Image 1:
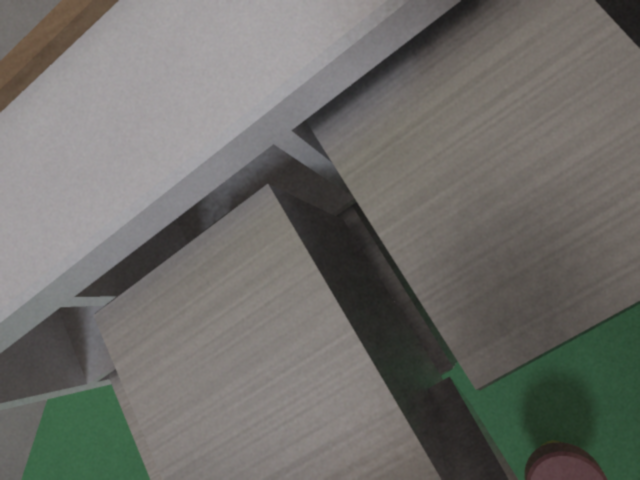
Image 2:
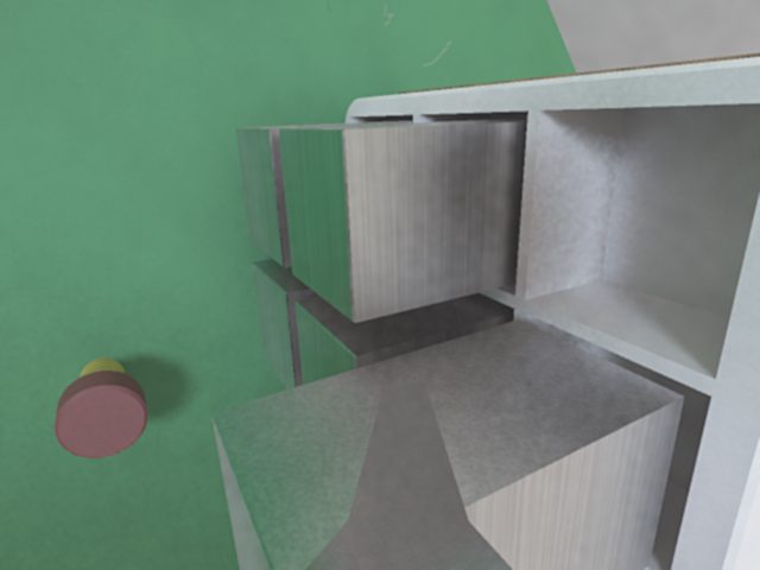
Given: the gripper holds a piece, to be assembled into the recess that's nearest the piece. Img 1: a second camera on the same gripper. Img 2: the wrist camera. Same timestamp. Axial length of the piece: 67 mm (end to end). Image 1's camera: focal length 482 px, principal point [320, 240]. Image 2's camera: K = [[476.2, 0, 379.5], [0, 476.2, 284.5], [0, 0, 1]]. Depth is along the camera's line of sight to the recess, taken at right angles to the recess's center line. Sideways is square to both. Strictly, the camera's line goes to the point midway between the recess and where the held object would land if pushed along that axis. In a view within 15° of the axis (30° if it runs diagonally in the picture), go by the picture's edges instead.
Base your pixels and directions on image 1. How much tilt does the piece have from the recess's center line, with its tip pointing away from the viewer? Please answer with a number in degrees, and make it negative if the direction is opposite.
0
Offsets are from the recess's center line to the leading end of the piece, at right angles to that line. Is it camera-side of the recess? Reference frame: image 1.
No.
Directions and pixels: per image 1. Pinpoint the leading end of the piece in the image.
[235, 259]
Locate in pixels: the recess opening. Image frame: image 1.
[236, 239]
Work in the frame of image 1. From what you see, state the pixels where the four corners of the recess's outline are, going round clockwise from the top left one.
[73, 296], [273, 144], [354, 197], [214, 295]
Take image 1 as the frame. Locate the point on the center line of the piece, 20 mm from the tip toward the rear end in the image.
[286, 354]
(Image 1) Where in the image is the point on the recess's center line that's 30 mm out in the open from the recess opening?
[313, 385]
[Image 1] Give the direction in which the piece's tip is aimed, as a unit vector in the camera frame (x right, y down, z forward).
[-0.49, -0.82, 0.28]
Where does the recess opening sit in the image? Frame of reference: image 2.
[588, 434]
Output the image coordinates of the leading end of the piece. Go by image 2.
[579, 430]
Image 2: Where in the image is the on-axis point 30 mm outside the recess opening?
[475, 488]
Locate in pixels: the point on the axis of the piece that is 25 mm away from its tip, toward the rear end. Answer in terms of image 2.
[484, 476]
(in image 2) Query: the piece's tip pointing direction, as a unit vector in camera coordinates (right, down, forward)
[0.87, -0.19, 0.45]
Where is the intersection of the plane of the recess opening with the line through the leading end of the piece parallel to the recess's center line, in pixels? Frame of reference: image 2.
[589, 425]
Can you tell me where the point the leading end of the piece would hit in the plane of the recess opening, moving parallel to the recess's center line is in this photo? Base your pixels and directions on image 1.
[228, 245]
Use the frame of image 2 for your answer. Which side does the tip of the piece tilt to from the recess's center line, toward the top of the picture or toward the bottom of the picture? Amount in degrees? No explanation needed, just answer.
0°
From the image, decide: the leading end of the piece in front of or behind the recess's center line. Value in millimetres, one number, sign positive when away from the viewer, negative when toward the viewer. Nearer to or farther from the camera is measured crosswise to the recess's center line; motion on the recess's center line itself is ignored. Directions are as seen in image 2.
-1.5
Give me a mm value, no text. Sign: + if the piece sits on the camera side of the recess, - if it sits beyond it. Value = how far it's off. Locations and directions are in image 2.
1.5
